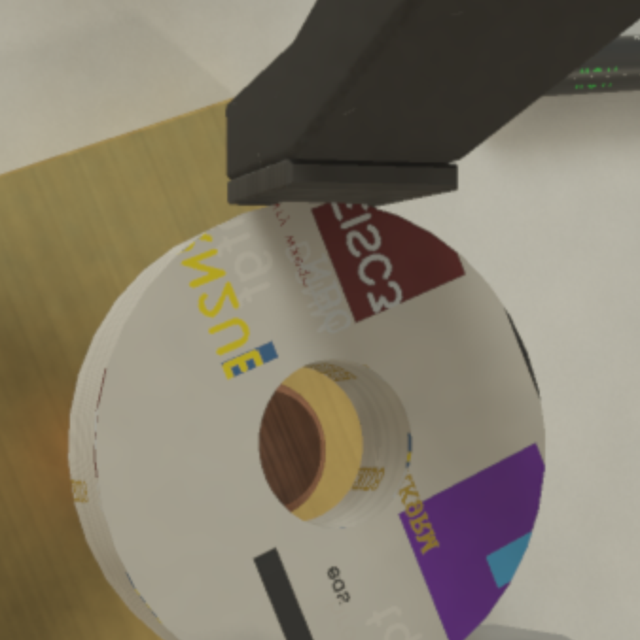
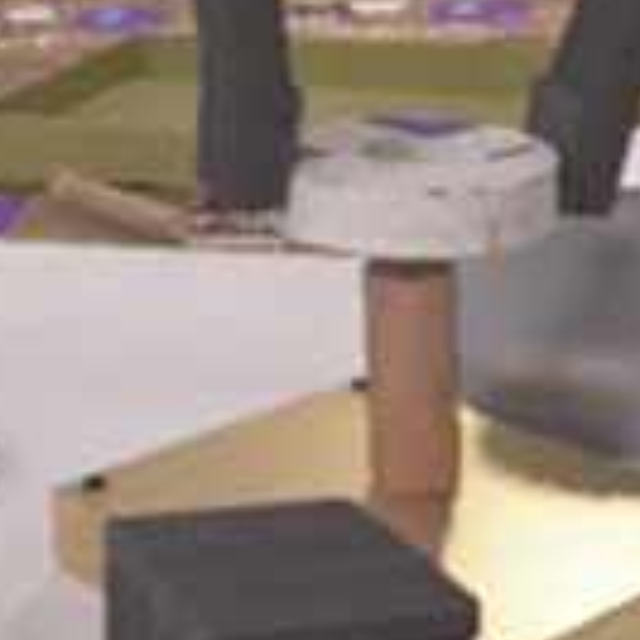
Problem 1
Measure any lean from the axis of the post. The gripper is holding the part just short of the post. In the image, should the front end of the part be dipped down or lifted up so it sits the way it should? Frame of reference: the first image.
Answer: down
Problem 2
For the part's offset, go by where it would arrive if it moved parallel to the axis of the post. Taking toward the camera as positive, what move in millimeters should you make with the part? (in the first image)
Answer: -0.7 mm
